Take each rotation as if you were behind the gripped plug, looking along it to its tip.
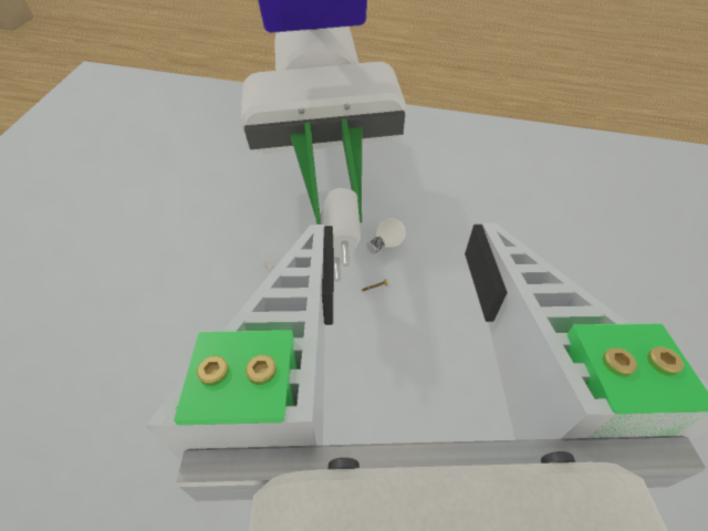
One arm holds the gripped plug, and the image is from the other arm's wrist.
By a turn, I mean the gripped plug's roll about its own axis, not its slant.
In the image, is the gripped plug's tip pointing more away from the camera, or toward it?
Toward

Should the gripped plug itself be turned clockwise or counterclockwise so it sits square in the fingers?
Clockwise
